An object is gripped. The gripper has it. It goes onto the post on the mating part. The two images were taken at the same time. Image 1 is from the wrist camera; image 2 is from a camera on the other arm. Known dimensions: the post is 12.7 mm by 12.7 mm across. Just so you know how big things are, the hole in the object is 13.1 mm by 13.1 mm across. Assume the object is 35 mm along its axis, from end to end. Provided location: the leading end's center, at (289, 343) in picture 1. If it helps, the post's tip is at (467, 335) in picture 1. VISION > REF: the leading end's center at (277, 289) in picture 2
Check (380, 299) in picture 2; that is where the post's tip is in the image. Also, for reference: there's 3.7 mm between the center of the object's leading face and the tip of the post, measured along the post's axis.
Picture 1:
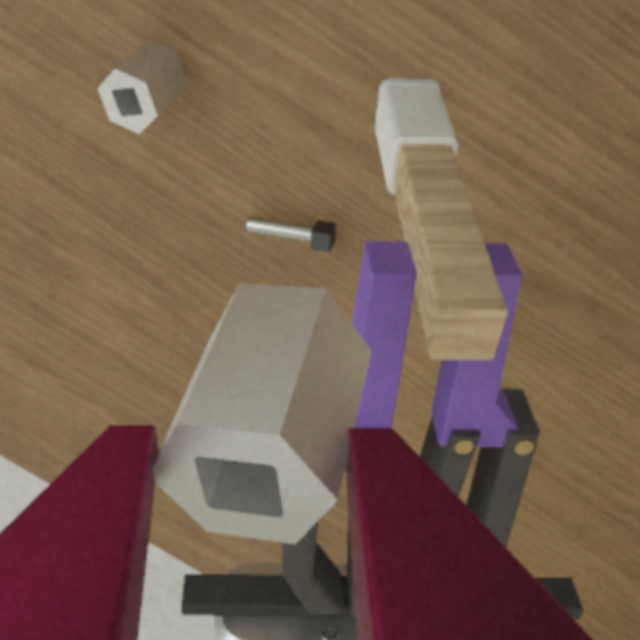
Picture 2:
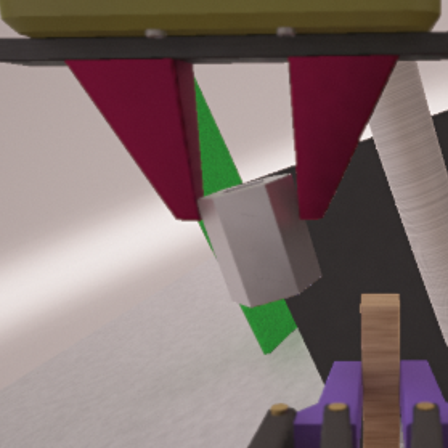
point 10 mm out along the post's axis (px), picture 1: (476, 371)
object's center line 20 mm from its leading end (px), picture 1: (262, 420)
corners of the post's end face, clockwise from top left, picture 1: (440, 308), (508, 309), (492, 360), (428, 359)
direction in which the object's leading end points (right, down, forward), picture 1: [0.24, -0.71, 0.66]
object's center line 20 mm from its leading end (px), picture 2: (258, 232)
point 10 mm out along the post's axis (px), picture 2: (379, 270)
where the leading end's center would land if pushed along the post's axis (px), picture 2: (278, 300)
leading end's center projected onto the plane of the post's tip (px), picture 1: (288, 330)
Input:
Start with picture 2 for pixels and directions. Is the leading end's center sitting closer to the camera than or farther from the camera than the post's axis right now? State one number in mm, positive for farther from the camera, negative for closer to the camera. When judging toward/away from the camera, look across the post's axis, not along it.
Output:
4.0
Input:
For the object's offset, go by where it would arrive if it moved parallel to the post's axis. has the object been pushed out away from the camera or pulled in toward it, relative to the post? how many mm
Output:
pushed out away from the camera, 4.0 mm
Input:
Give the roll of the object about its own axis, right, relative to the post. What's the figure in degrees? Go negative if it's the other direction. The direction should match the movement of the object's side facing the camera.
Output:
7.2
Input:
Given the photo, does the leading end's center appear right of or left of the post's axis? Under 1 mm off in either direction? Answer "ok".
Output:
left
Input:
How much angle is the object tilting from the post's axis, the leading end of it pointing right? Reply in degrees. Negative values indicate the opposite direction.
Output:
13.7
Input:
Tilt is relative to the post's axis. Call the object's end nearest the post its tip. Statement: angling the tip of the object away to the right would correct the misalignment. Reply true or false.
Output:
false
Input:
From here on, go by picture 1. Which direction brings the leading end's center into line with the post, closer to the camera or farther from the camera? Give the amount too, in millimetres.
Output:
8.4 mm farther
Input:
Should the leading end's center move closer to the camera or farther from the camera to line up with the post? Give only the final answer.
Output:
farther
